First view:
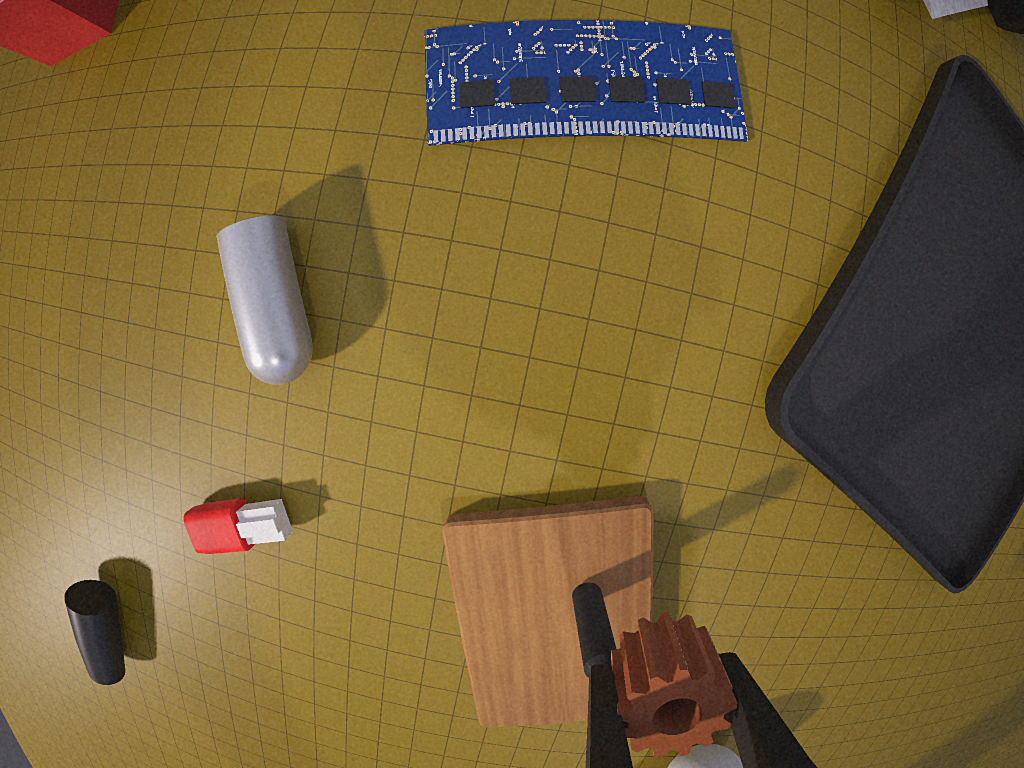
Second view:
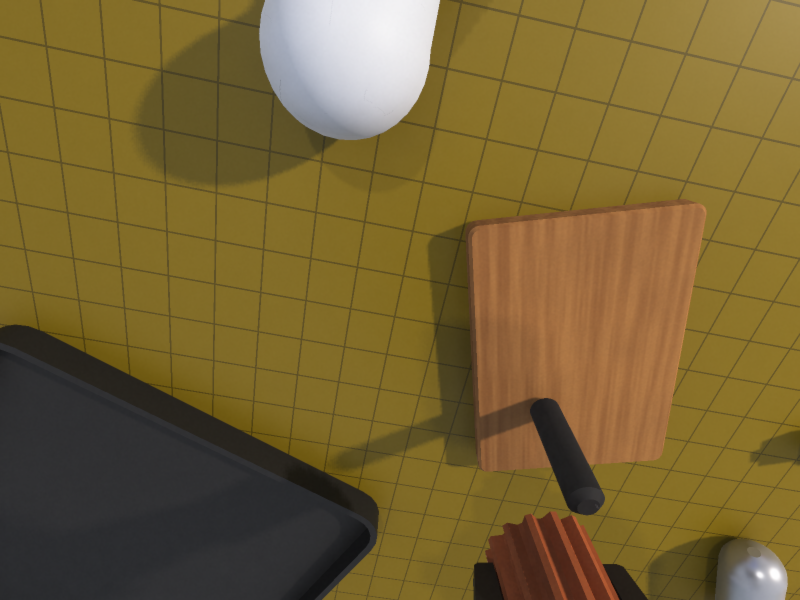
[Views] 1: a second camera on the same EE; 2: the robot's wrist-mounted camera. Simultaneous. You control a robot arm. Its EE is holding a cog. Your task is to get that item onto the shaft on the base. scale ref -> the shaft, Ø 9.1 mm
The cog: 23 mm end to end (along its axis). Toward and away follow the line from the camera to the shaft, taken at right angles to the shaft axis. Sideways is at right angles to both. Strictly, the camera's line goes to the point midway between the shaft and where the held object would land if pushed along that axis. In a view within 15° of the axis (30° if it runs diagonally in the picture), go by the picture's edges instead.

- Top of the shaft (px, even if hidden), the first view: (603,672)
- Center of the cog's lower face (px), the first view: (661,655)
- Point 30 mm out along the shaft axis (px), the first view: (622,766)
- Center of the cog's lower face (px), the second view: (535,542)
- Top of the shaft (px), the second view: (588,507)
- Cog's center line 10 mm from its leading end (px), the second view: (551,588)
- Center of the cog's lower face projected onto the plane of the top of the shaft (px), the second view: (531,529)
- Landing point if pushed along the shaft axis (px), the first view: (658,645)
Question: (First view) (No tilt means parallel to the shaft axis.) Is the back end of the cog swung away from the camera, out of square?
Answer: No
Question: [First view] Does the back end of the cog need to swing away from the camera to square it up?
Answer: Yes
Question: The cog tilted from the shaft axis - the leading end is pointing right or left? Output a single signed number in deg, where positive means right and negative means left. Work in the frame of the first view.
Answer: 4
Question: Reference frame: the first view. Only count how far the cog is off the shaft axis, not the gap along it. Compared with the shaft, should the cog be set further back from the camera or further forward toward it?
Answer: Further back
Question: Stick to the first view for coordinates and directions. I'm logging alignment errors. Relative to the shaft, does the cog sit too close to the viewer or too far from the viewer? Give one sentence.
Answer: It sits too close to the viewer.
